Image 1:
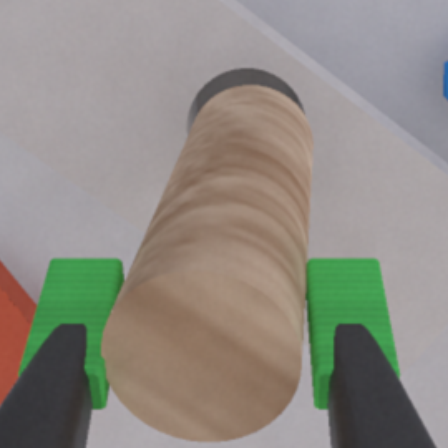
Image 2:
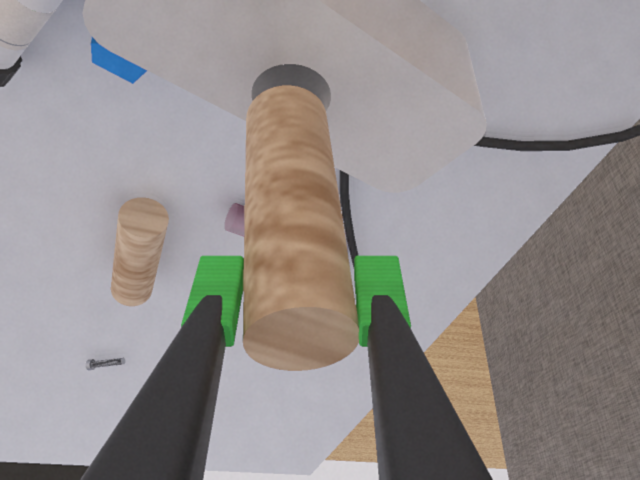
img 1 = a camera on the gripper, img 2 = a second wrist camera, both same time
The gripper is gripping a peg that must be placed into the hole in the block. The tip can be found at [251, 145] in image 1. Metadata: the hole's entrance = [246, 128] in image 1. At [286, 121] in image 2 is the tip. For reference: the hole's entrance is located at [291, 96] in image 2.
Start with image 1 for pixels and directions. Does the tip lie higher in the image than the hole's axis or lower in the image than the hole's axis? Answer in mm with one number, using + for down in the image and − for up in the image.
1.1

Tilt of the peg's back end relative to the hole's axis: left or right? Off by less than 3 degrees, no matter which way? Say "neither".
left

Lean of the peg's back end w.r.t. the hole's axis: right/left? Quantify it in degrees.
5 degrees left

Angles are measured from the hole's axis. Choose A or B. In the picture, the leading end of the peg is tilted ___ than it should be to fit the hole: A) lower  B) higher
B

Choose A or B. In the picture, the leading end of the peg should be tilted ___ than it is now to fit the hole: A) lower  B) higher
A
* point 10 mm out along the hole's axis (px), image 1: [246, 137]
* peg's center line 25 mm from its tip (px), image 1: [240, 191]
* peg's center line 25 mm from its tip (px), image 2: [290, 173]
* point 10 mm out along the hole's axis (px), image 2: [290, 118]
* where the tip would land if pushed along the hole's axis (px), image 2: [288, 94]
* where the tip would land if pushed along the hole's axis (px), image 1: [251, 133]

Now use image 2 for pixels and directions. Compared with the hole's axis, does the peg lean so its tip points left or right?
left

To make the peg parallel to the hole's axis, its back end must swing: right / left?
left
